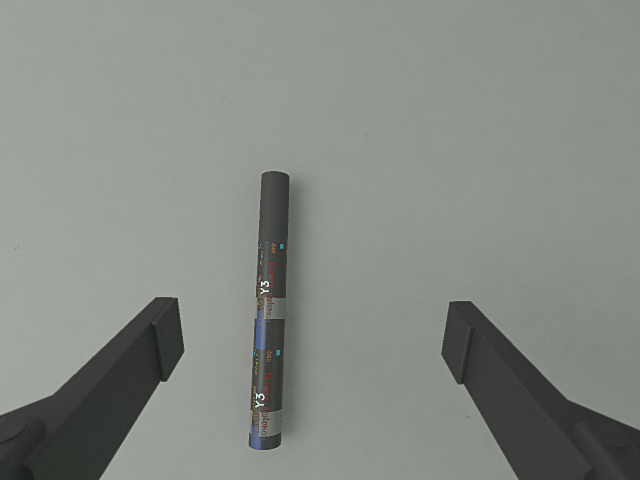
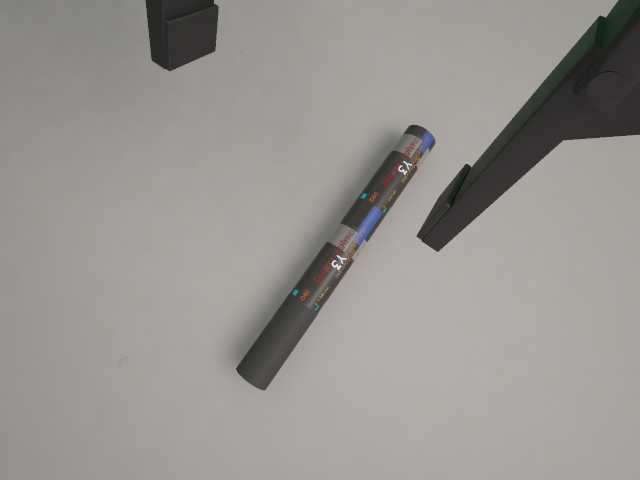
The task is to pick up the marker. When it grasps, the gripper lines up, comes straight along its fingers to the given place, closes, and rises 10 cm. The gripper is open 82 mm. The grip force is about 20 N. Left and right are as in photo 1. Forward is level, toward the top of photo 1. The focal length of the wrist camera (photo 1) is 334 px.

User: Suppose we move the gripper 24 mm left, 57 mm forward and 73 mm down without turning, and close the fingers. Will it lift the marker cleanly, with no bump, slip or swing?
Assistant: Yes
